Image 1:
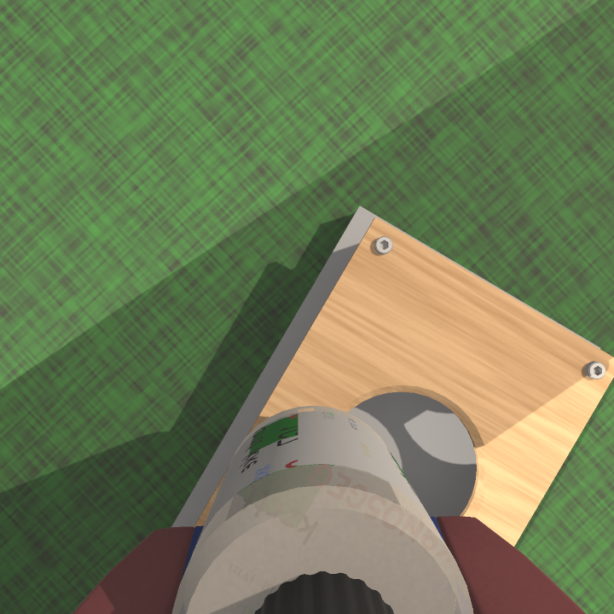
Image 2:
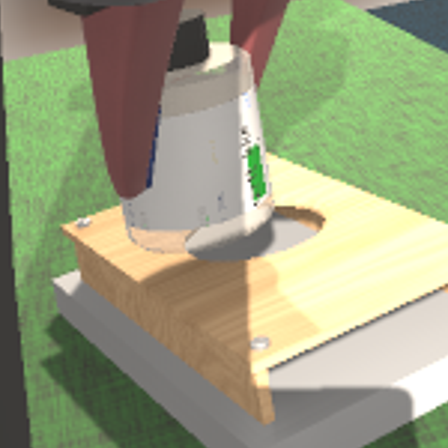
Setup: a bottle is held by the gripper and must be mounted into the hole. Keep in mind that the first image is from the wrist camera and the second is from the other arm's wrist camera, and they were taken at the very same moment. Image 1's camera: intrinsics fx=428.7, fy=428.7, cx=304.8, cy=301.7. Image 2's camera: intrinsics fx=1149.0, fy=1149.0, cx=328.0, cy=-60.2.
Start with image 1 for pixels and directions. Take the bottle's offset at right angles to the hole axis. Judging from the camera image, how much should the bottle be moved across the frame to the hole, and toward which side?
22.3 mm toward the right
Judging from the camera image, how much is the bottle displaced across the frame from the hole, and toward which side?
22.3 mm toward the left
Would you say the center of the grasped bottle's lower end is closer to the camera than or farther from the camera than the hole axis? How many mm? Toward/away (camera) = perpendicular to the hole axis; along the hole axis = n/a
closer, 7.8 mm
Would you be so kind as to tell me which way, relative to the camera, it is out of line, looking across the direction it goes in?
Toward the camera
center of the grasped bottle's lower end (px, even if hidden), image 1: (312, 489)
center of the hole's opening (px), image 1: (401, 472)
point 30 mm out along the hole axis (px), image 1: (438, 535)
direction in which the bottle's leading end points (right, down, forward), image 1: [-0.02, -0.01, 1.00]
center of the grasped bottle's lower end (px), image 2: (202, 224)
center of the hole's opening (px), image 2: (253, 226)
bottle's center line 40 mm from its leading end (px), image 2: (177, 83)
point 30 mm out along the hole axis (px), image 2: (236, 128)
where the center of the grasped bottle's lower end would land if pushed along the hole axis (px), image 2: (209, 262)
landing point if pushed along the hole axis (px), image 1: (311, 470)
